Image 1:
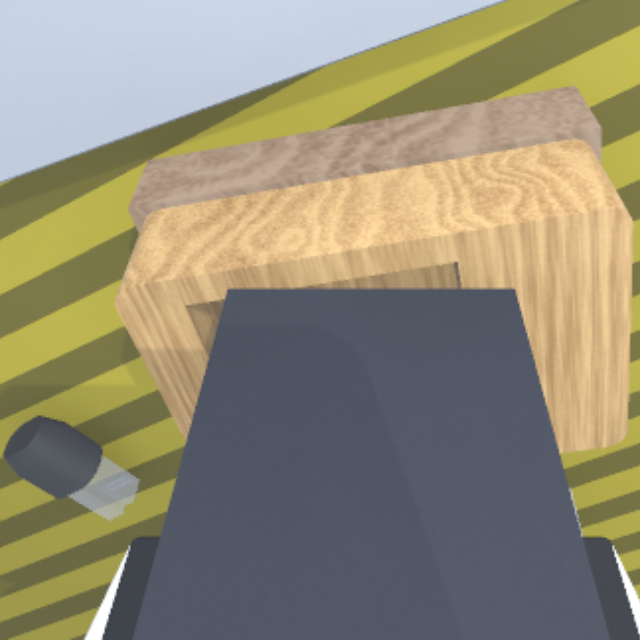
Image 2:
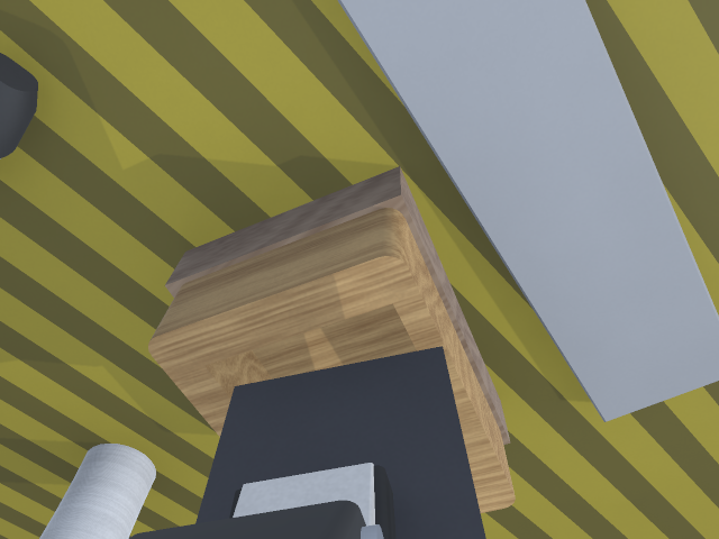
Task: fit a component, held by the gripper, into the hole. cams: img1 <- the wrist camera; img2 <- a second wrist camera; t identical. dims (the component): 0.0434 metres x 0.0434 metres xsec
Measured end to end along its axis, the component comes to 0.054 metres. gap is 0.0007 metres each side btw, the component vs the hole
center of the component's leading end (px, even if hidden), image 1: [371, 387]
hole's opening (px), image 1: [347, 375]
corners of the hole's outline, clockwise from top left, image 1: [185, 305], [457, 261], [483, 434], [257, 467]
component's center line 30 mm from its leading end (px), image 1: [371, 562]
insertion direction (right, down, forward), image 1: [-0.04, -0.55, 0.84]
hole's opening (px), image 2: [339, 406]
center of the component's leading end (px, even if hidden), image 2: [361, 438]
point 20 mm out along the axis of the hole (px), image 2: [331, 482]
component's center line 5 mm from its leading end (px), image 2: [361, 456]
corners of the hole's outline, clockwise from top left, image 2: [204, 365], [393, 303], [464, 444], [298, 485]
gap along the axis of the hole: 6.5 mm
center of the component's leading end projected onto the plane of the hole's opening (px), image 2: [362, 416]
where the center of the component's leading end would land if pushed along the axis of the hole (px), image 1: [369, 357]
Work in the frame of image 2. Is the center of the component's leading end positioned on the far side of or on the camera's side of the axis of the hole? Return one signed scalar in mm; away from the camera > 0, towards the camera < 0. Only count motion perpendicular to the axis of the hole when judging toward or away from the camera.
+2.6
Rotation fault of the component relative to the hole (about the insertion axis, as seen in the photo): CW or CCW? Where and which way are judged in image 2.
CW
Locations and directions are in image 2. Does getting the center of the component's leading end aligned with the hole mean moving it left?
yes
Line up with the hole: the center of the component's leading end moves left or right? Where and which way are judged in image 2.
left
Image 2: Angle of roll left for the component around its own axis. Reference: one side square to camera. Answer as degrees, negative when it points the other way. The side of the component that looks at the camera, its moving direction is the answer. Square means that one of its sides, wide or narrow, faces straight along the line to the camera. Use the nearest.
+13
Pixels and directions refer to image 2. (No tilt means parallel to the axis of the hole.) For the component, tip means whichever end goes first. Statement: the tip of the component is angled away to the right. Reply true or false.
false
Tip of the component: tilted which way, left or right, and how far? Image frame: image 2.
3° to the left
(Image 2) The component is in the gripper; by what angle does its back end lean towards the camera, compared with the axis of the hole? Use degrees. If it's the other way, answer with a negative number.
+3
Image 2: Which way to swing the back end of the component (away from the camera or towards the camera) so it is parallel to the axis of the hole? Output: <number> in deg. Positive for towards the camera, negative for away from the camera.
-3
